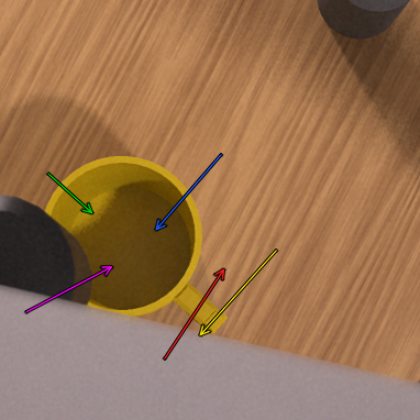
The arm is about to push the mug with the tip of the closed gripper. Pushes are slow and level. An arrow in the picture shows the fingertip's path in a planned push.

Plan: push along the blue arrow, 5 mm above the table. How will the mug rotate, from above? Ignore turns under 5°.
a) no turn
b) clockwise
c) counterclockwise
a
